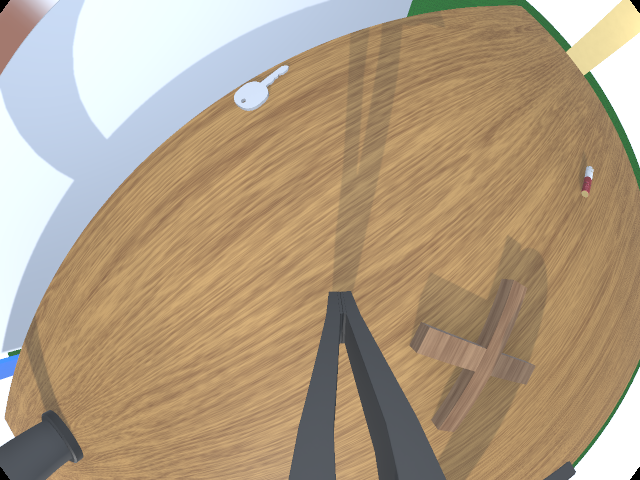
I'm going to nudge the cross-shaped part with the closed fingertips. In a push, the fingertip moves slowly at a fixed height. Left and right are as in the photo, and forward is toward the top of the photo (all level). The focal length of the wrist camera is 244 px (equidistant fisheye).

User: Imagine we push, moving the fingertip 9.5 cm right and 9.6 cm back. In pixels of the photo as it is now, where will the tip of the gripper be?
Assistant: [460, 417]

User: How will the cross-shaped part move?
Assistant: It slides, and turns counterclockwise by about 20° (seen from above).

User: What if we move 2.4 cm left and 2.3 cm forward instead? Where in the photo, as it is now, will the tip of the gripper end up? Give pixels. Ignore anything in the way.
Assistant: [297, 265]

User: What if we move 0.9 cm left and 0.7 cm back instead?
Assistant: [323, 318]
